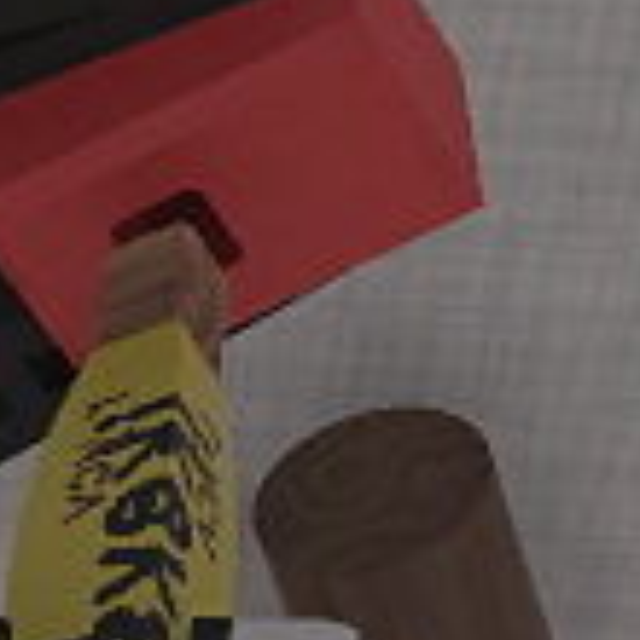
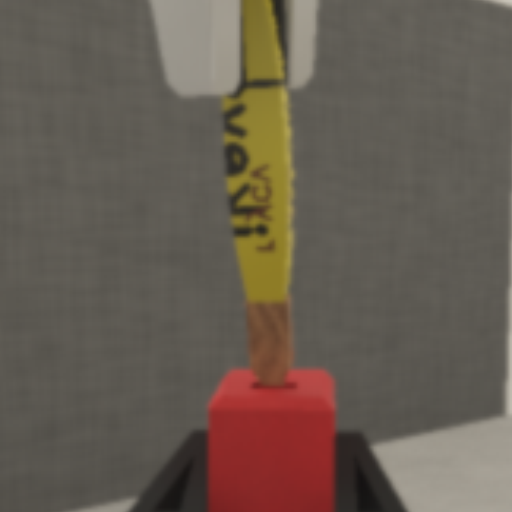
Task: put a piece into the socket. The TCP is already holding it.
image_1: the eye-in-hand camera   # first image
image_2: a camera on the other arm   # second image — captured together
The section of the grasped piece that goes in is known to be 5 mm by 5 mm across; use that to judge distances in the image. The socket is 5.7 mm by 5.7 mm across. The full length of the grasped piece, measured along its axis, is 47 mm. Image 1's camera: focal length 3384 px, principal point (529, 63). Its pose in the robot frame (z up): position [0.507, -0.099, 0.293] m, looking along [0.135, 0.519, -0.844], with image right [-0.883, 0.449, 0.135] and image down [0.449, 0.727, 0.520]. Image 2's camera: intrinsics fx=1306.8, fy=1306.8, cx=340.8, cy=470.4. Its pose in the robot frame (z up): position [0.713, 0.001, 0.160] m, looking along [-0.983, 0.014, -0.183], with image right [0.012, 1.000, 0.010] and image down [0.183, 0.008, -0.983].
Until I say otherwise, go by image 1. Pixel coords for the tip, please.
(174, 246)
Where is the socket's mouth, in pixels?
(176, 243)
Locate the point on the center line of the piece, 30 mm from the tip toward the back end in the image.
(116, 615)
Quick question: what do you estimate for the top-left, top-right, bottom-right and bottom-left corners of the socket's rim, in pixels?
(103, 229), (196, 184), (248, 258), (157, 301)
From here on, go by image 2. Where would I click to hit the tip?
(273, 383)
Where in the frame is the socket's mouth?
(274, 385)
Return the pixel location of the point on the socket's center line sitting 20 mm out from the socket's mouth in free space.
(274, 220)
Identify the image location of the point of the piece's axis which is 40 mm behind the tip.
(252, 41)
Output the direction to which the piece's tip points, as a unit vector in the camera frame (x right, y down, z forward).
[0.04, 0.95, 0.30]
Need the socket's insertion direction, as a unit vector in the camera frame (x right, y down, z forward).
[-0.01, 0.98, 0.22]
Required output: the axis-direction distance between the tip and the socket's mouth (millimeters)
0.3 mm
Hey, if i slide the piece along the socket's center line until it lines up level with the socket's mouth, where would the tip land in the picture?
(273, 385)
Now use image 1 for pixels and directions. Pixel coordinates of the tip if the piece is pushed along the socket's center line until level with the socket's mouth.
(174, 243)
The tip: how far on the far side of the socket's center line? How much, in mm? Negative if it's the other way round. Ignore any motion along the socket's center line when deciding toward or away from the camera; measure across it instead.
0.0
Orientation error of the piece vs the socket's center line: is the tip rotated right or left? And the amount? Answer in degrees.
right, 6 degrees
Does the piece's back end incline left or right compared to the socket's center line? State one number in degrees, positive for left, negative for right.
+6
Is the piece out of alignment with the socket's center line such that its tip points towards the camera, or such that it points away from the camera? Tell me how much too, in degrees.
0 degrees
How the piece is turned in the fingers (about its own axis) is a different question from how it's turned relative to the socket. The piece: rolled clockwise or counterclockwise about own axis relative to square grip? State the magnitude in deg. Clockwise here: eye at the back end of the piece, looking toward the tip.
counterclockwise, 24 degrees
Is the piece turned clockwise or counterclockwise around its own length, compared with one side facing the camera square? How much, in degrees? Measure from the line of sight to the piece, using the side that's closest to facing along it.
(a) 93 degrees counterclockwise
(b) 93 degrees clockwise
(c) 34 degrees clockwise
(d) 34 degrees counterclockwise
d
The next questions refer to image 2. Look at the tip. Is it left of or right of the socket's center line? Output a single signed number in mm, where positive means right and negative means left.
-0.1
